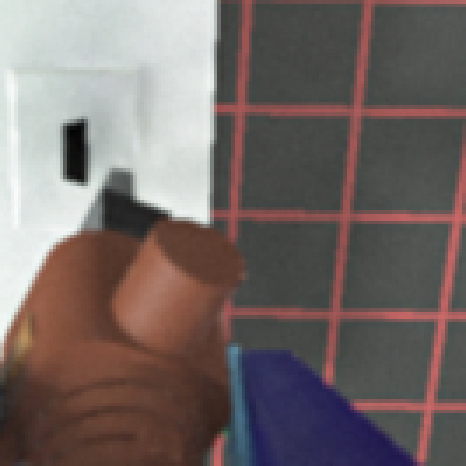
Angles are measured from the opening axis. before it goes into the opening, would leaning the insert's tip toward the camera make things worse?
yes
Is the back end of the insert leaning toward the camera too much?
No
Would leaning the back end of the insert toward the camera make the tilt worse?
No
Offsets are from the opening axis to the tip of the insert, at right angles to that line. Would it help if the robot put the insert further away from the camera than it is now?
No
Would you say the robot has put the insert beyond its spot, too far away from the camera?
Yes
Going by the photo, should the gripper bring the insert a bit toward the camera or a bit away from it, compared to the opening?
A bit toward the camera, 1.9 mm.
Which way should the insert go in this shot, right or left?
It should go left.
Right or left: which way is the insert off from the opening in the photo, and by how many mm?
Right, 3.4 mm
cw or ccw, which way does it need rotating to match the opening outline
ccw
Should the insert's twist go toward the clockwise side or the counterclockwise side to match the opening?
counterclockwise
